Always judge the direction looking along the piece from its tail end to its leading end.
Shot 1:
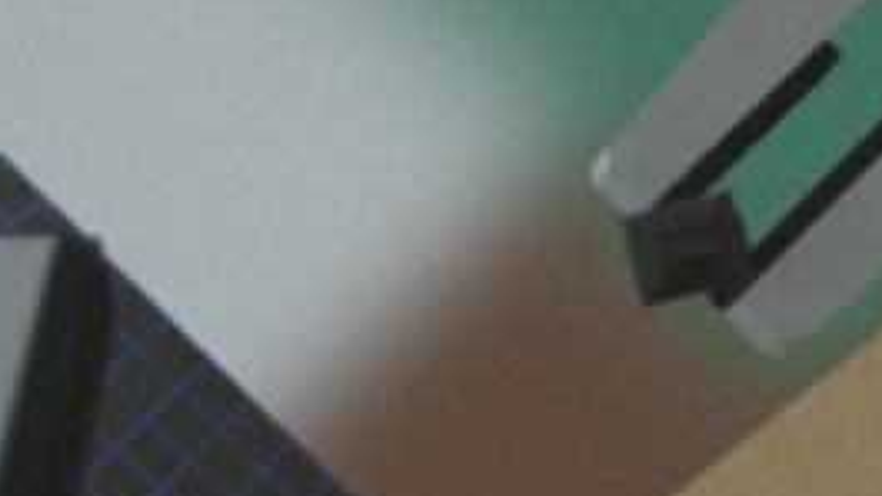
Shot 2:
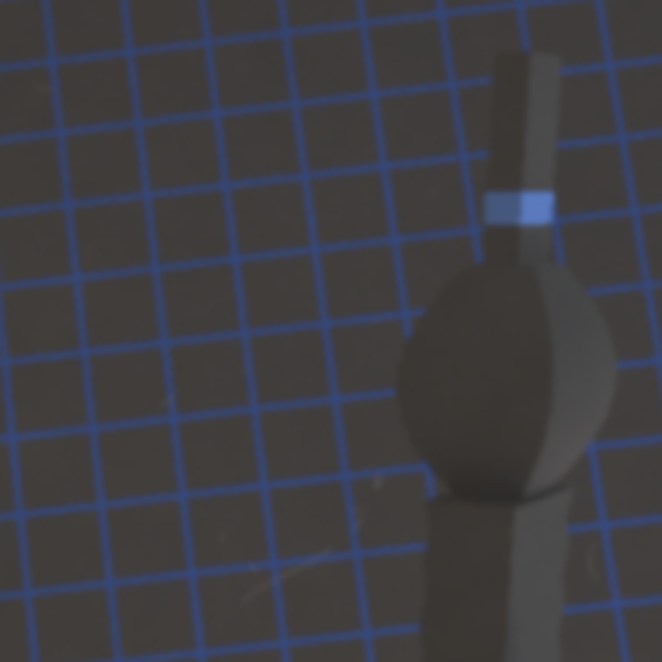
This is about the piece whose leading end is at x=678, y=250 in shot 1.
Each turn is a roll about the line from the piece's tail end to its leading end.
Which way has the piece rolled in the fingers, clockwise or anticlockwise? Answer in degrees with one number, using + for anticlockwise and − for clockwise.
31

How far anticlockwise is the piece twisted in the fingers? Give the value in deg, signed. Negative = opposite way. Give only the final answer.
31
